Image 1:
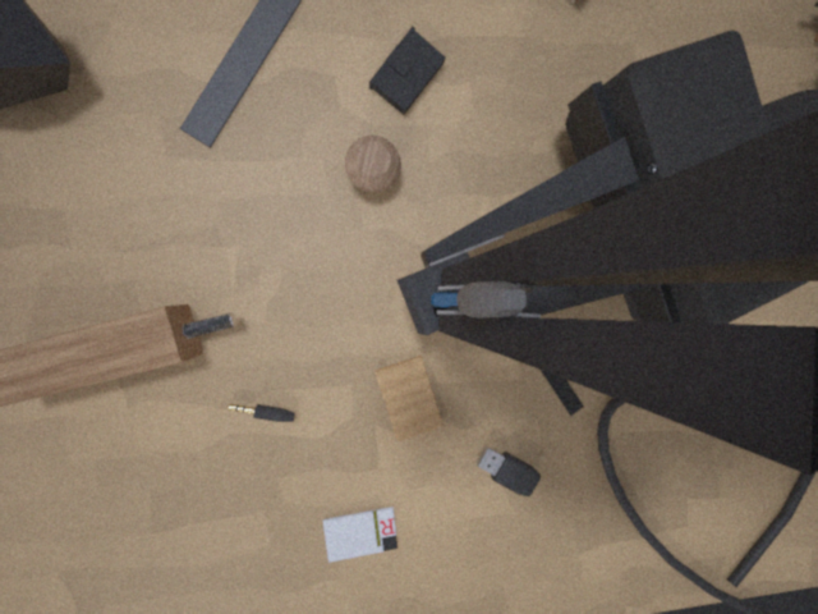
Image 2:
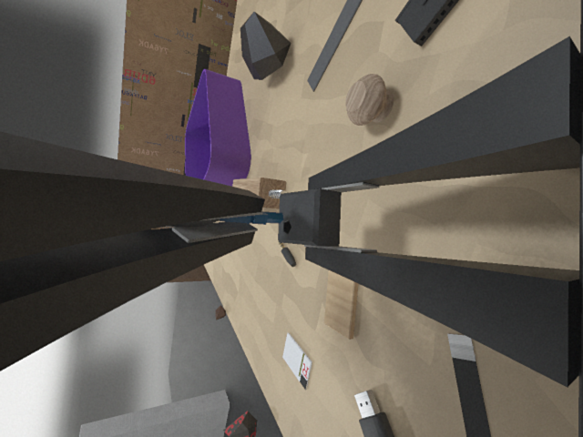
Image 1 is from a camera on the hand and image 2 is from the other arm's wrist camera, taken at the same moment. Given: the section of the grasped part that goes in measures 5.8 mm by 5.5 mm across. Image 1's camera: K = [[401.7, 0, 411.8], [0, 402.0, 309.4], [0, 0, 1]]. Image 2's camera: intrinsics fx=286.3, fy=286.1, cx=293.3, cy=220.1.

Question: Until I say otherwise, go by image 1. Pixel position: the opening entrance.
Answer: (440, 309)

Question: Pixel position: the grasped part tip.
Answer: (437, 299)

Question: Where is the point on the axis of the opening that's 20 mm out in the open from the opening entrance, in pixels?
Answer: (458, 308)

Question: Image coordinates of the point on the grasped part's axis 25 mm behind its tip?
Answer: (458, 299)

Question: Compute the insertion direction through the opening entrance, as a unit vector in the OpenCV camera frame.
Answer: [-0.26, 0.00, 0.97]

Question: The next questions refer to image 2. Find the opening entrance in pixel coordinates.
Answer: (286, 227)

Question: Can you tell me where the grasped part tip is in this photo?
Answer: (280, 217)

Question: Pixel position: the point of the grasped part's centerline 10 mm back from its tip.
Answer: (263, 216)

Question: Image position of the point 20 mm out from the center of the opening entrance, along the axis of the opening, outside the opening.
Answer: (252, 225)

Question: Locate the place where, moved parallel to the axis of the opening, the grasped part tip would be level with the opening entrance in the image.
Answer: (286, 218)

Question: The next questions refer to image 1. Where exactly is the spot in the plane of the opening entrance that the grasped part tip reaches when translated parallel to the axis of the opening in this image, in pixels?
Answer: (434, 299)

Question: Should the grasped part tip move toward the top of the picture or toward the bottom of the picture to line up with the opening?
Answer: Down

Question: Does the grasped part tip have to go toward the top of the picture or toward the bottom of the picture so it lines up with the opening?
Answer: Down

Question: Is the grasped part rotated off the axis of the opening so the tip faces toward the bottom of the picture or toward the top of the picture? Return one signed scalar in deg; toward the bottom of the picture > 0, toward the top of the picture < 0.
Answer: -2

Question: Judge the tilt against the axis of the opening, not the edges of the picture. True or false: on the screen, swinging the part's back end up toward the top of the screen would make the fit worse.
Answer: False

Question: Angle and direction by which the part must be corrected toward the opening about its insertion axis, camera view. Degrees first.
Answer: 21° counterclockwise

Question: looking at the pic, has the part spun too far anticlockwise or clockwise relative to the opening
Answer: clockwise

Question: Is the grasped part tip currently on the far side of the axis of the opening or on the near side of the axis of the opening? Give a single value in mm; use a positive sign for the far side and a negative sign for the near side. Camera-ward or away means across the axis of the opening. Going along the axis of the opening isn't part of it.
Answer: -2.5

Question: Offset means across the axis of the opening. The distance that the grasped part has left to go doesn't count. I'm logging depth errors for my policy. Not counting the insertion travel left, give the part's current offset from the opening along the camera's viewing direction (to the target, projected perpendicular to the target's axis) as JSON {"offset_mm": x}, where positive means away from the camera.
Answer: {"offset_mm": -2.5}
